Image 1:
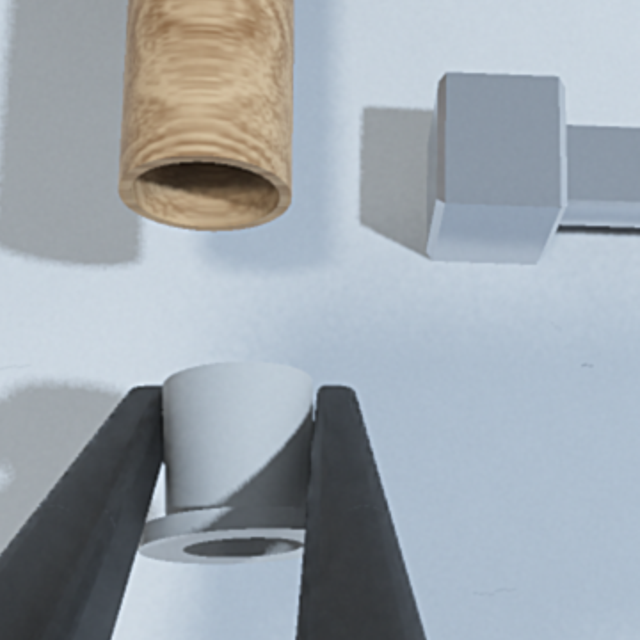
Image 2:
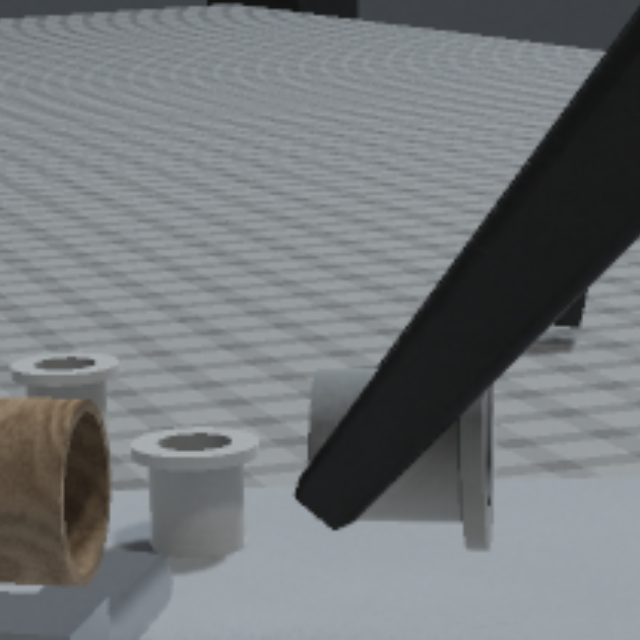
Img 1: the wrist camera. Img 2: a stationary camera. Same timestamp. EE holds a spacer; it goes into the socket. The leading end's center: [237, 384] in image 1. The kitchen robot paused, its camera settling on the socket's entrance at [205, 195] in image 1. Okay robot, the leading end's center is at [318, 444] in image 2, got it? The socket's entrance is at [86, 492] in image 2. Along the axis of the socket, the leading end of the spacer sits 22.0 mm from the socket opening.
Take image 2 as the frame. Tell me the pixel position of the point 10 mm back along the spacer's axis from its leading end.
[423, 445]

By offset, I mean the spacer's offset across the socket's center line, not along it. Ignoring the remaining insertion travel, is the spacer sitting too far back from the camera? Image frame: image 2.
Yes.

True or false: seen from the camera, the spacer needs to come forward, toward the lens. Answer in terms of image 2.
True

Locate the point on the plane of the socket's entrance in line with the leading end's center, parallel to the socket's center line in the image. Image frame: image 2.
[95, 439]

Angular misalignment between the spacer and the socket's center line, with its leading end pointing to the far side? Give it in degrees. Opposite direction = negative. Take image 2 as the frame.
-3.2

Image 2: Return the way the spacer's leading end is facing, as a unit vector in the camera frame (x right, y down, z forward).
[-0.97, 0.01, 0.25]

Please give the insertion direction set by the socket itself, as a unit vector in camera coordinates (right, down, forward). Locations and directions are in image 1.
[0.00, -0.96, 0.26]

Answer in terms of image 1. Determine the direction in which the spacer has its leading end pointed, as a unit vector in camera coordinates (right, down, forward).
[-0.06, -0.96, 0.26]

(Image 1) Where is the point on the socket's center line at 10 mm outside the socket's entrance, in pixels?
[202, 284]

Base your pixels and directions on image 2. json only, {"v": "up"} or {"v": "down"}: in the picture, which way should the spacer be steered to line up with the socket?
{"v": "down"}

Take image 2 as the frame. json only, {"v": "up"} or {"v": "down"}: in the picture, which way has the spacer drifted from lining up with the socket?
{"v": "up"}

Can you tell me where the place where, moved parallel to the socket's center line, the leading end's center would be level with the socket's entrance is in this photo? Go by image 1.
[242, 177]

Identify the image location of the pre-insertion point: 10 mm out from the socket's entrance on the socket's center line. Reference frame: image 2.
[187, 495]
